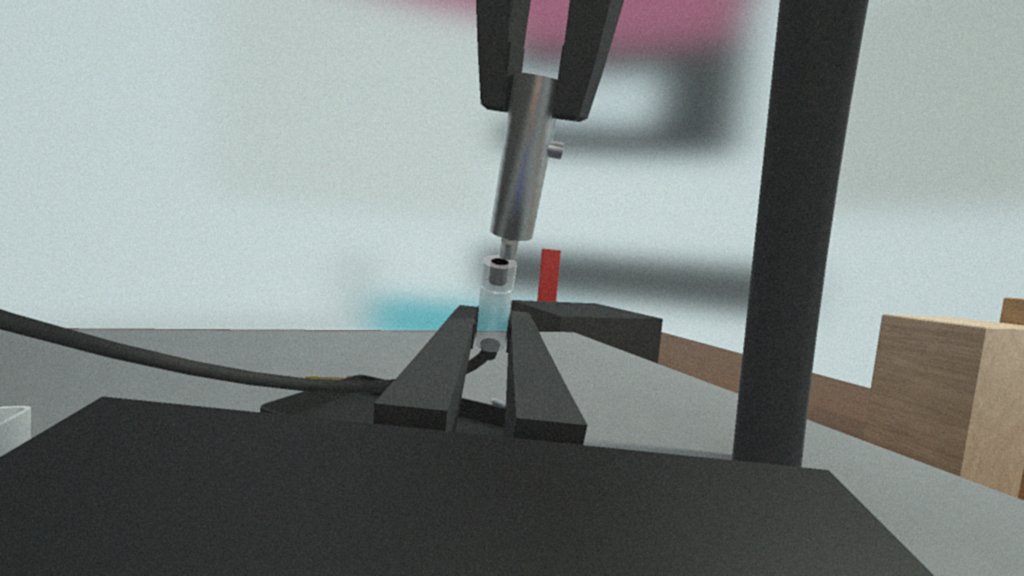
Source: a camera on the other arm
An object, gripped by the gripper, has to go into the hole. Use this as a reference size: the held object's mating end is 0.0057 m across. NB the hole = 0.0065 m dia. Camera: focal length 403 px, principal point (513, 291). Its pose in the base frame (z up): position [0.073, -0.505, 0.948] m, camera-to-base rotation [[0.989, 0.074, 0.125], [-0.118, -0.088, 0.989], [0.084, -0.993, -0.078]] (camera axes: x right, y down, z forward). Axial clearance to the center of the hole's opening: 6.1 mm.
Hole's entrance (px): (499, 261)
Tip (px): (507, 256)
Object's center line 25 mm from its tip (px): (520, 180)
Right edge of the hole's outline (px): (508, 262)
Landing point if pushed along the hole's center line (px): (504, 273)
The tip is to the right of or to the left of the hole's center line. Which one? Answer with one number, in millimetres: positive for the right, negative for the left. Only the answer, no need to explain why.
2.2
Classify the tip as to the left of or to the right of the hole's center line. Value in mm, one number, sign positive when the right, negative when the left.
2.2
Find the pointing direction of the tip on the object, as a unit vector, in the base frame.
[-0.06, 0.34, -0.94]
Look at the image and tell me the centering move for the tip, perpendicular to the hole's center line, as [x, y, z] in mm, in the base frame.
[-1.2, 9.0, 3.8]
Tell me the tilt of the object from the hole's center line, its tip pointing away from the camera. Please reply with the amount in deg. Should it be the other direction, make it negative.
-3
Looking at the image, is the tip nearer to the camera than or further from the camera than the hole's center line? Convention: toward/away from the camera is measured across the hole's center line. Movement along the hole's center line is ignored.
Nearer
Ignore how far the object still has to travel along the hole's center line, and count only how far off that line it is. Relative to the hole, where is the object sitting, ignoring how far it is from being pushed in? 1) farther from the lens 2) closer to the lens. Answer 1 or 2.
2
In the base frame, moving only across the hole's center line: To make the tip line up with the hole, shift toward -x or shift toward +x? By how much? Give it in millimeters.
1.2 mm -x
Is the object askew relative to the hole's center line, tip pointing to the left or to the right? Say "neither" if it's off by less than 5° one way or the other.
neither
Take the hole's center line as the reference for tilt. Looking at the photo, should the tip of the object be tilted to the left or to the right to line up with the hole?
To the right.
